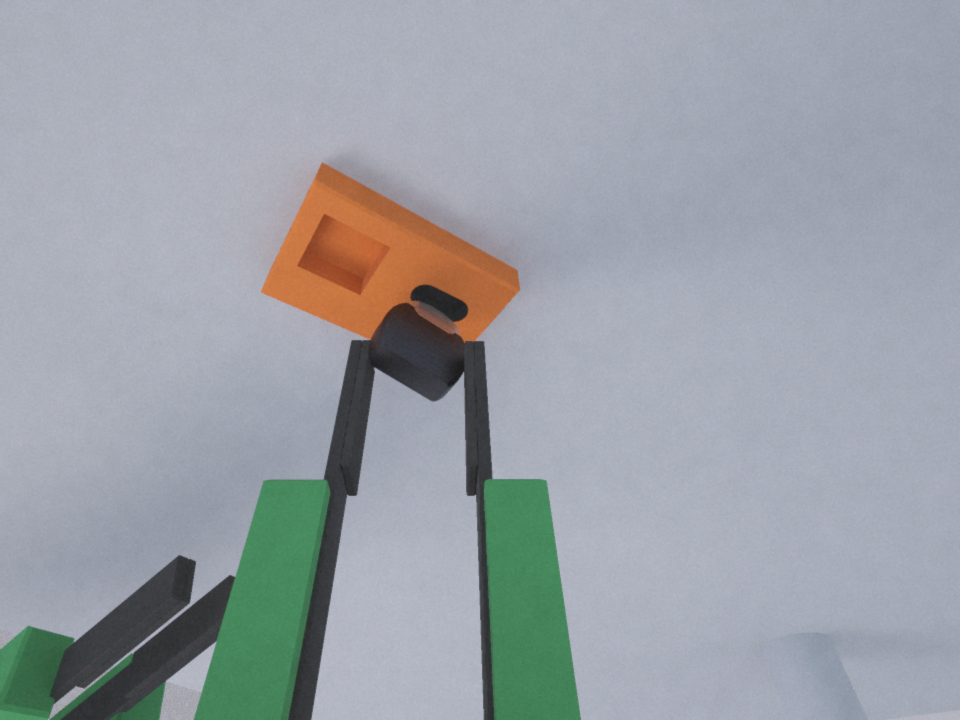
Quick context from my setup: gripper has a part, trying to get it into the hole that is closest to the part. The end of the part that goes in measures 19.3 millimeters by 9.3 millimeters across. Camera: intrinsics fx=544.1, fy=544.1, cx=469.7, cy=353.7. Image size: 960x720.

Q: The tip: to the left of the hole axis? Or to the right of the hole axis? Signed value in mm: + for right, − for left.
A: -1.6
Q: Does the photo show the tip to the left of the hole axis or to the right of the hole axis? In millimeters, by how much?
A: 1.6 mm left
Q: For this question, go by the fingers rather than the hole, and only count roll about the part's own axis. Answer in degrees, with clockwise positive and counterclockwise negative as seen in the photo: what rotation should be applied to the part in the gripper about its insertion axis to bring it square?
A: -31°
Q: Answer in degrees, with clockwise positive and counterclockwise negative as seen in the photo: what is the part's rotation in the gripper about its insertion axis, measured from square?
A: +31°
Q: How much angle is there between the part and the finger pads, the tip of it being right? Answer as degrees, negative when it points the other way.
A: 11
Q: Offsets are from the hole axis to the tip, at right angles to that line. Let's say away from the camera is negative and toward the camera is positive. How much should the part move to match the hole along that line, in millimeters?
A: +2.5 mm
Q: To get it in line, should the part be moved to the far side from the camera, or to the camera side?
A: To the camera side, 2.5 mm.
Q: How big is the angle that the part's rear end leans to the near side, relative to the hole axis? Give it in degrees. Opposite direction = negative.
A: 7
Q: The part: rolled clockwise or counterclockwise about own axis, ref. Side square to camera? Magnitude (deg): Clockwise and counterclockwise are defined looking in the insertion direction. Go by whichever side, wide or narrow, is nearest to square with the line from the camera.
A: 12 deg clockwise
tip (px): (434, 313)
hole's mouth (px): (439, 303)
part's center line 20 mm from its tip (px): (419, 350)
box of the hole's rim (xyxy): [410, 284, 468, 322]
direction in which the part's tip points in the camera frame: [0.16, -0.58, 0.80]
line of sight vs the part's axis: 34 deg
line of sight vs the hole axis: 39 deg
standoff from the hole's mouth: 1.9 mm
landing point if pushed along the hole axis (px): (434, 309)
